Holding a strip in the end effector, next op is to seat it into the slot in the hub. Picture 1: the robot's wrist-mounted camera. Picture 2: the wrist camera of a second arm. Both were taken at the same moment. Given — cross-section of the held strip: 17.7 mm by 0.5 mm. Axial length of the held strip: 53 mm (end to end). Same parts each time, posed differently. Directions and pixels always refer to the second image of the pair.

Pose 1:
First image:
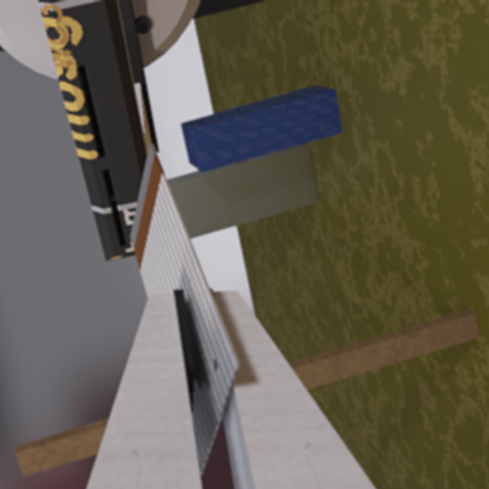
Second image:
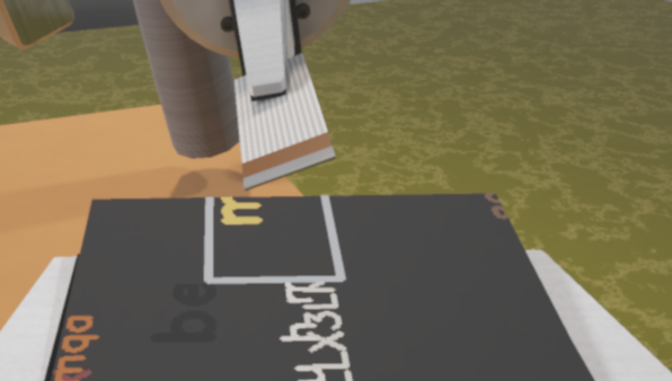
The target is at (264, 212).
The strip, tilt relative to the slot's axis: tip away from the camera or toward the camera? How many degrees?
toward, 4 deg

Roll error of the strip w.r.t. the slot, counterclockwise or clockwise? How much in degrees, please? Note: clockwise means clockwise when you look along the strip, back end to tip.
clockwise, 21 deg

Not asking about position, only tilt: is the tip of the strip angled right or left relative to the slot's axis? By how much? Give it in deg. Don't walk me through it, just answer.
right, 2 deg

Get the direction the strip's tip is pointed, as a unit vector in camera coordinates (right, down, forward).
[0.03, 0.60, -0.80]

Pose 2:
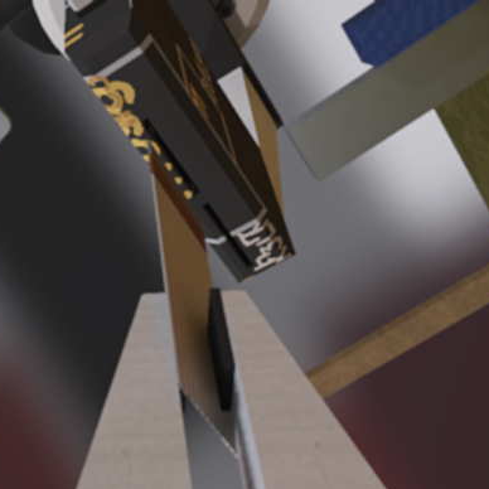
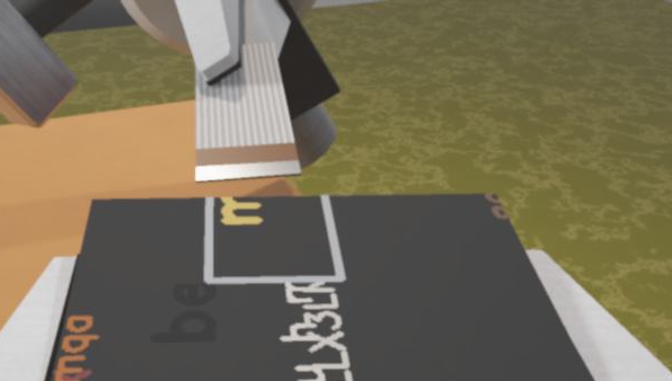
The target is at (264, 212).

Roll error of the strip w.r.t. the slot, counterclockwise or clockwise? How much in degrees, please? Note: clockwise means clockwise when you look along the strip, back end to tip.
clockwise, 3 deg

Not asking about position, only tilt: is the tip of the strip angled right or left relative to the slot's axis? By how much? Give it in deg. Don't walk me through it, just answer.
right, 1 deg

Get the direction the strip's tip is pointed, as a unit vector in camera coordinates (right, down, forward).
[0.04, 0.66, -0.75]

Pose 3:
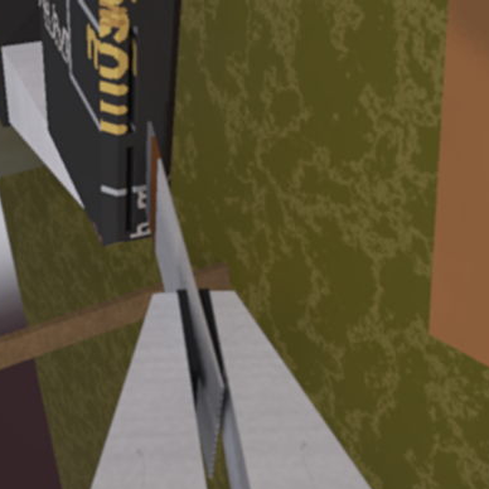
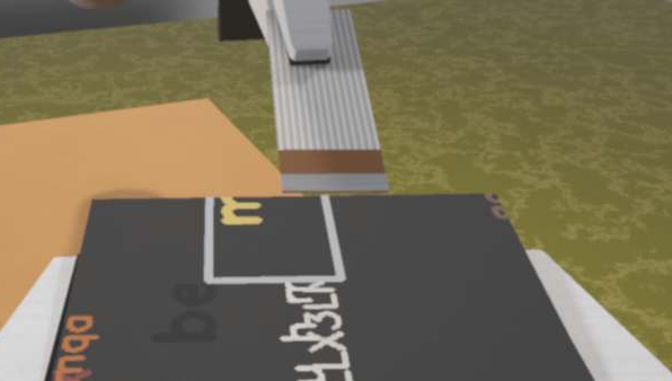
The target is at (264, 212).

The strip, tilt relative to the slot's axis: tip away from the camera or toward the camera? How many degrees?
away, 11 deg

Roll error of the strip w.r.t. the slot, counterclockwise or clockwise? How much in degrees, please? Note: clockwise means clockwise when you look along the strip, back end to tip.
counterclockwise, 1 deg

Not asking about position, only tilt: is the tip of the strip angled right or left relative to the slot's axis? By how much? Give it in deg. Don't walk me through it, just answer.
left, 2 deg

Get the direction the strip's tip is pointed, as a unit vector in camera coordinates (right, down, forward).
[0.02, 0.79, -0.61]

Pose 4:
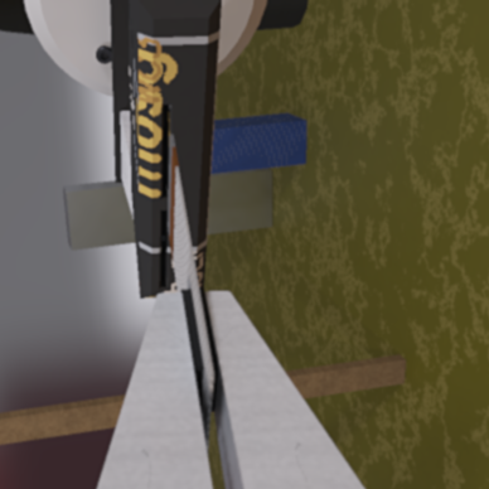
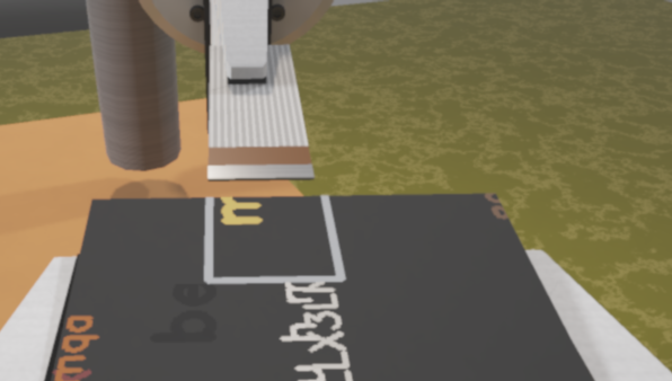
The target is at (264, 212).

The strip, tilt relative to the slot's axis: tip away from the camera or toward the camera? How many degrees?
0 deg

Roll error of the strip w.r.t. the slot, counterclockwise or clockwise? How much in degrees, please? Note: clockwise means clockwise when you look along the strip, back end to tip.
0 deg

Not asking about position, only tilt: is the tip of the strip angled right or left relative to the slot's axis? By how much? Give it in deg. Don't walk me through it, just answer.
0 deg

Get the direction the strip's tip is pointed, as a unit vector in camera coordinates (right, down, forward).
[0.02, 0.66, -0.75]

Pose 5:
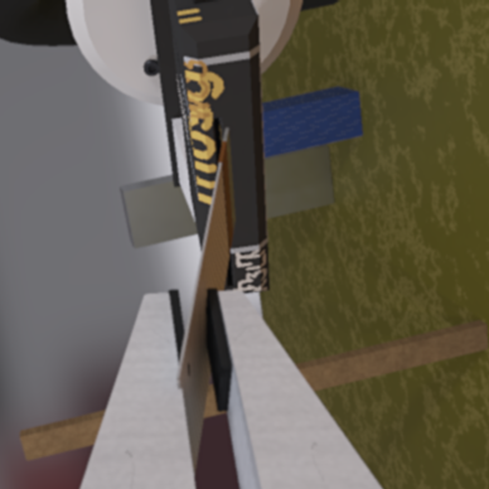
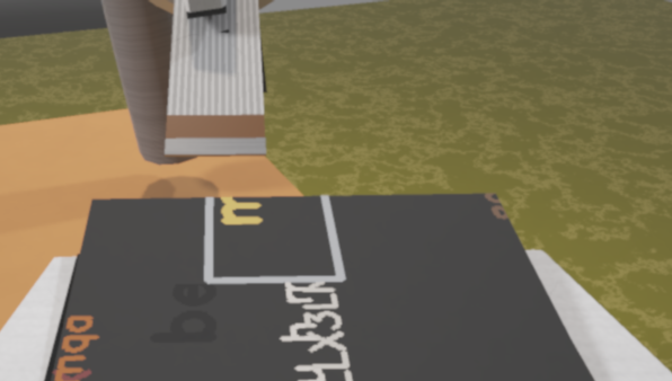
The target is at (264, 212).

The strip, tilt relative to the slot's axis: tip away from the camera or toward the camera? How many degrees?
away, 14 deg

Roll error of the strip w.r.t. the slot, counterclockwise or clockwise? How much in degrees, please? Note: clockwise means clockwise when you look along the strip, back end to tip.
0 deg

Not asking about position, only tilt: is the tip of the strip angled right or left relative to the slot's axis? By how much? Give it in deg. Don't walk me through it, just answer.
left, 1 deg

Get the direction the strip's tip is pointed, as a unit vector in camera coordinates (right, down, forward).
[0.01, 0.82, -0.58]
